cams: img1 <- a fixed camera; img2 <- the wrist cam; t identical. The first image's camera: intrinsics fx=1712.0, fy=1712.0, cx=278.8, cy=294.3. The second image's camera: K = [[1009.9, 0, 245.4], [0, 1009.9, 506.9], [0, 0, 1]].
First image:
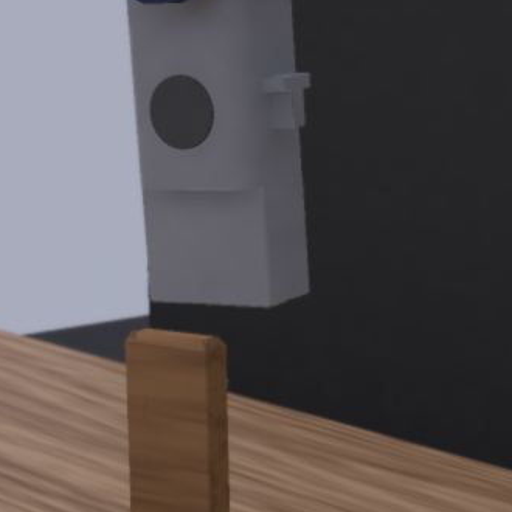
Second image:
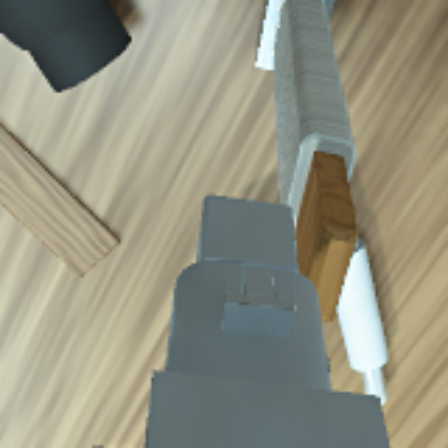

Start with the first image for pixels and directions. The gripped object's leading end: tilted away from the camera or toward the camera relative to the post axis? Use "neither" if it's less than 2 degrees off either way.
neither
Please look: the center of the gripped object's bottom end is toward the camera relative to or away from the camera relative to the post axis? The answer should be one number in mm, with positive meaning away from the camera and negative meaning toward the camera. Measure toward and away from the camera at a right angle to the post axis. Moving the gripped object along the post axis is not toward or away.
11
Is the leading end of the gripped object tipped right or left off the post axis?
right
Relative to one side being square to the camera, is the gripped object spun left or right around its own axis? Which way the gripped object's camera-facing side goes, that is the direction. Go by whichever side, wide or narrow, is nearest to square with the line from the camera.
left
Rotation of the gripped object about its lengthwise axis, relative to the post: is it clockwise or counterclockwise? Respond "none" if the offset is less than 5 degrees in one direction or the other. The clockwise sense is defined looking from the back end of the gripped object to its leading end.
none
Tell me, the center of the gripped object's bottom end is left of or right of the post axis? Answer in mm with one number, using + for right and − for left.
8
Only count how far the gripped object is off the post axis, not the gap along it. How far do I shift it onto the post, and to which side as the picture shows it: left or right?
8 mm to the left
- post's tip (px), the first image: (174, 334)
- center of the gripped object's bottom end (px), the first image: (229, 297)
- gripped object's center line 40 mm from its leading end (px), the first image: (210, 24)
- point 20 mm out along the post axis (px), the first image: (171, 194)
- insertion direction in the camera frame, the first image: [0.02, 0.98, 0.18]
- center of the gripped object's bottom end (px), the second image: (237, 270)
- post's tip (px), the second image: (328, 279)
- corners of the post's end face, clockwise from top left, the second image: (327, 233), (354, 238), (330, 322), (304, 317)
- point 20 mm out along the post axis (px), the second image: (337, 352)
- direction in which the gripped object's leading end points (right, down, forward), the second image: [-0.02, -0.67, 0.74]
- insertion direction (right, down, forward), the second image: [0.01, -0.64, 0.77]
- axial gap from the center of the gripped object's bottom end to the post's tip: 3 mm
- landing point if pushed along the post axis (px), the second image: (237, 260)
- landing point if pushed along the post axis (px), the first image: (230, 318)
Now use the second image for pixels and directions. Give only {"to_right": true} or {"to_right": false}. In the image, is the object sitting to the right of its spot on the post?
{"to_right": false}
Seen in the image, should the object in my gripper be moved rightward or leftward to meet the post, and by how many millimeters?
Rightward, 13 mm
